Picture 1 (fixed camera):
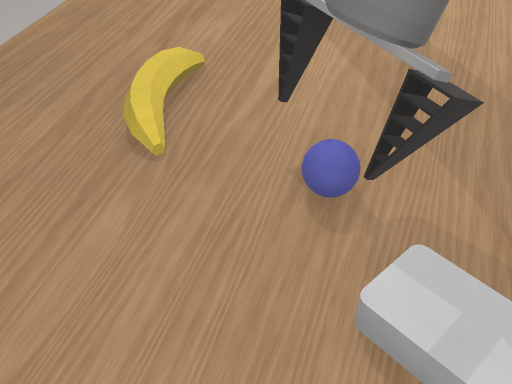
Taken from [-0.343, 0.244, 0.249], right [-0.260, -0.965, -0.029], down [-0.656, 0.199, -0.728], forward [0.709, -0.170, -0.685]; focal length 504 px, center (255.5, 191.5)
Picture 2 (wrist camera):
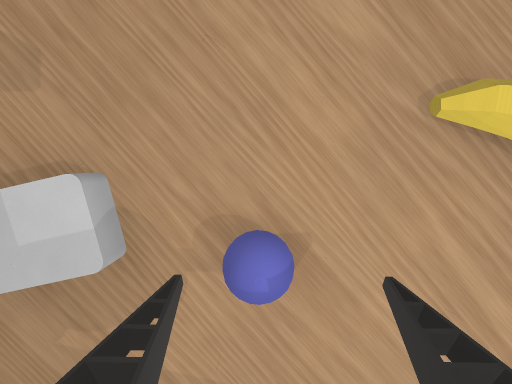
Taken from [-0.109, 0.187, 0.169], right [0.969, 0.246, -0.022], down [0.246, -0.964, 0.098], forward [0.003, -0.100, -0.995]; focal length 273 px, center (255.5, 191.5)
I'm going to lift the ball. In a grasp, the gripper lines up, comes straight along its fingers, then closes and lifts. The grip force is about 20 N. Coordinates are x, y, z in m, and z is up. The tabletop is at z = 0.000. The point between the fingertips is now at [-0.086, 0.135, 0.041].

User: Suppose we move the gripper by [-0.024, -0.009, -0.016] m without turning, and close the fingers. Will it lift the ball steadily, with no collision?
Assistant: Yes.

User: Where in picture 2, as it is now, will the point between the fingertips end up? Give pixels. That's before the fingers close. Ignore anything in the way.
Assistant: [234, 272]

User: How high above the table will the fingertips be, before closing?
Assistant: 0.025 m

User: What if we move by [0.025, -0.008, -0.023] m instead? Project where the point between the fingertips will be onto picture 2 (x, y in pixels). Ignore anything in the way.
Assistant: [318, 287]

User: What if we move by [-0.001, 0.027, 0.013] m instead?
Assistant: [299, 233]
